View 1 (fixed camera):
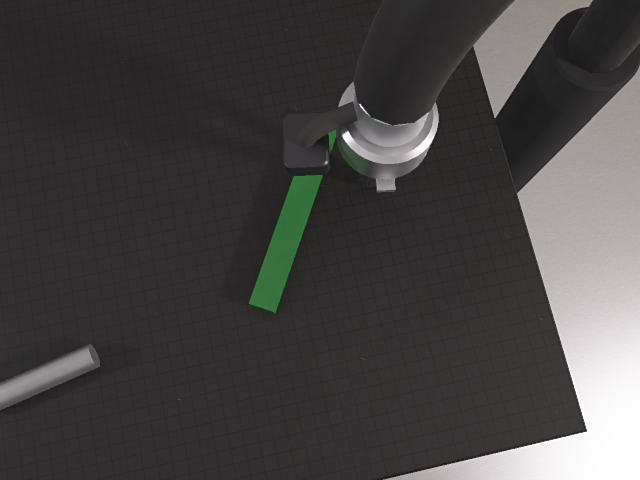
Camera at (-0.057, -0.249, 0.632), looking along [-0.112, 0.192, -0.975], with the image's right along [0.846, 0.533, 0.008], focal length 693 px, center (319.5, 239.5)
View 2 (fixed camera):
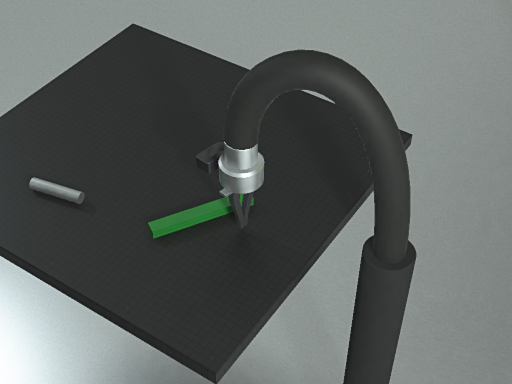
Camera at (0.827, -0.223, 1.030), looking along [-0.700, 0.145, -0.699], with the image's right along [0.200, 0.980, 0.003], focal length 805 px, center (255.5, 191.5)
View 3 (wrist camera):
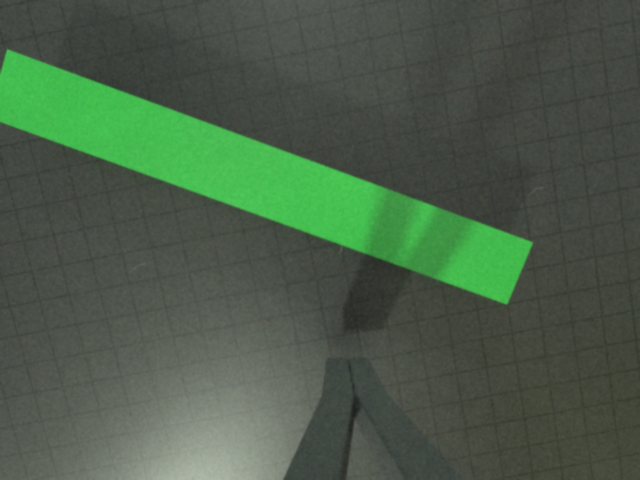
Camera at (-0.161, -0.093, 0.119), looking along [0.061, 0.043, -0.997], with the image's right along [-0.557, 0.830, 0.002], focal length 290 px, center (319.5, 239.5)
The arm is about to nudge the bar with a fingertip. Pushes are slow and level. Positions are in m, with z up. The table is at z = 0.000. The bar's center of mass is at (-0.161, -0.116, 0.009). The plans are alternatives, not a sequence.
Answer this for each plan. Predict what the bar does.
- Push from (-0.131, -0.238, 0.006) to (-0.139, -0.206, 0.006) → It slides along with almost no turn.
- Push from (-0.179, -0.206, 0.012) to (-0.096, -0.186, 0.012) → It slides, and turns counterclockwise by about 30° (seen from above).
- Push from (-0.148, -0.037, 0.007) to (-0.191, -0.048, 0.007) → It slides, and turns counterclockwise by about 15° (seen from above).
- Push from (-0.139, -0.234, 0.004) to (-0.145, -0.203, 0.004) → It slides along with almost no turn.
